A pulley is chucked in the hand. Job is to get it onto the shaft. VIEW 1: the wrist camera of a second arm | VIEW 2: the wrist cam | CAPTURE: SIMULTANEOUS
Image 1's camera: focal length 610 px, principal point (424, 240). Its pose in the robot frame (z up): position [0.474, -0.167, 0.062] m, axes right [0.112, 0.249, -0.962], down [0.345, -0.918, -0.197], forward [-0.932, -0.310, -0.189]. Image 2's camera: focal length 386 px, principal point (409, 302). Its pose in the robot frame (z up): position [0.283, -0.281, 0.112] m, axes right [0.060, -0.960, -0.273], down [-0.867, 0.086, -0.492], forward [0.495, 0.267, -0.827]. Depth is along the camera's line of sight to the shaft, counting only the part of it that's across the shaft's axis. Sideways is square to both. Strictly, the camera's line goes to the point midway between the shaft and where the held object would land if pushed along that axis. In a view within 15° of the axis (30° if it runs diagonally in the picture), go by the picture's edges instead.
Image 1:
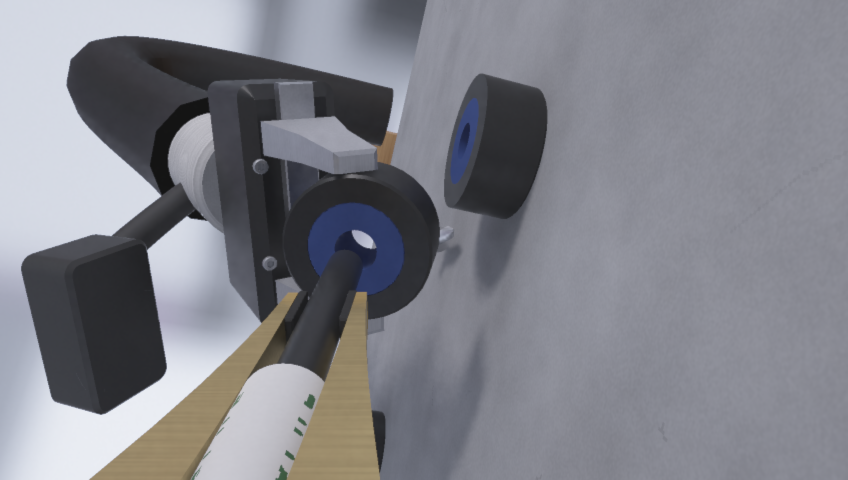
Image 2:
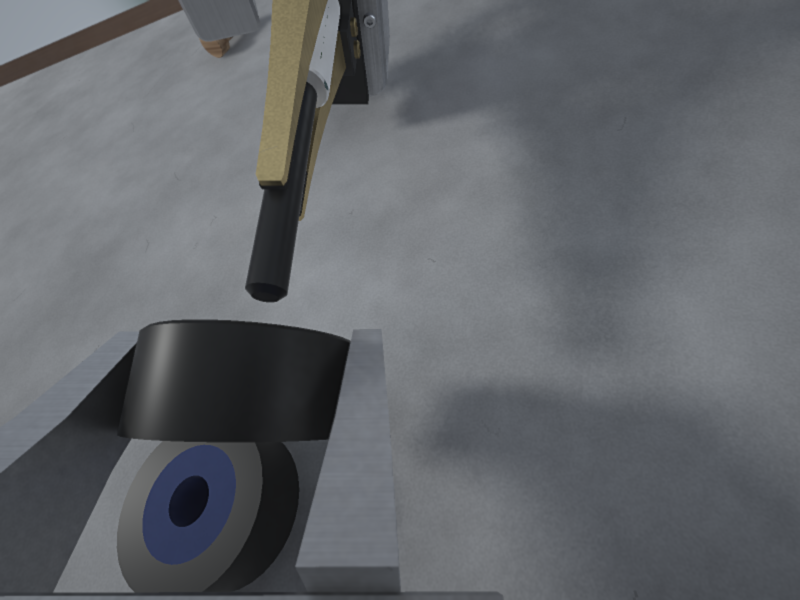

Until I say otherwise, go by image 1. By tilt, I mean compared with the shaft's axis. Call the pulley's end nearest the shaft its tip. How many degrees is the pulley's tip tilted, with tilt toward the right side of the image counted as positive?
-6°
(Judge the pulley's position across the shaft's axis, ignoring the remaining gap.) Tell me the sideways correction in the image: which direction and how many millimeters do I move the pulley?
Left, 1.0 mm
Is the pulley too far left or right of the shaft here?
right
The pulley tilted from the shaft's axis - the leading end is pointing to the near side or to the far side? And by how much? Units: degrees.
3° to the far side
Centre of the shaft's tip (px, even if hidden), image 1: (346, 264)
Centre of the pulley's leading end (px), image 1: (355, 250)
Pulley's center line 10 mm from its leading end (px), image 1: (363, 239)
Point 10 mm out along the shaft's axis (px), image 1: (351, 251)
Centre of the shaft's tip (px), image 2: (265, 297)
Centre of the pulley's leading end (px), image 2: (258, 340)
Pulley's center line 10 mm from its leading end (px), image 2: (252, 387)
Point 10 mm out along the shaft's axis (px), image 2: (257, 340)
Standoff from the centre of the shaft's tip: 9.7 mm
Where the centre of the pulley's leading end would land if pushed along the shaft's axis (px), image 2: (265, 299)
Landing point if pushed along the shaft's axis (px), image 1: (350, 262)
